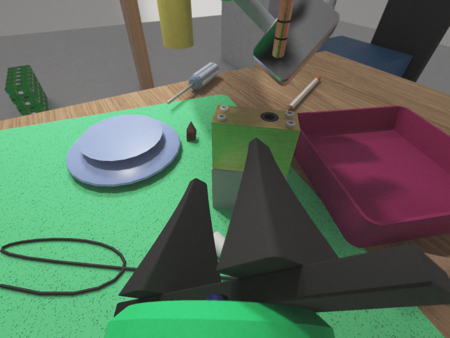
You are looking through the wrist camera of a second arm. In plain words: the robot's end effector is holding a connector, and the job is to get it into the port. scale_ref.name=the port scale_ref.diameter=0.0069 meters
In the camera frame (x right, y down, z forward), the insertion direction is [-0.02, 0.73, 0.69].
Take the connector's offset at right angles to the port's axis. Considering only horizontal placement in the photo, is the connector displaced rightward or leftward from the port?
It's displaced leftward.

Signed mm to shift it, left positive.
-1 mm

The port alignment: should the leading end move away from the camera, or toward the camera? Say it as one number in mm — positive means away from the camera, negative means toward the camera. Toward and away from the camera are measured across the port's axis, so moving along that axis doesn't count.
-1
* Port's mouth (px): [269, 116]
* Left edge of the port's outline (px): [264, 116]
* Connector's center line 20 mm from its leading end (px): [285, 12]
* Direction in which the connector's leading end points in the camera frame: [0.00, 0.68, 0.74]
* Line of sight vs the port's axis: 60°
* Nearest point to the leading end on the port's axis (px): [279, 57]
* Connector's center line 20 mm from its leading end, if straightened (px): [285, 12]
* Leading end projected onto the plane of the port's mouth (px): [267, 115]
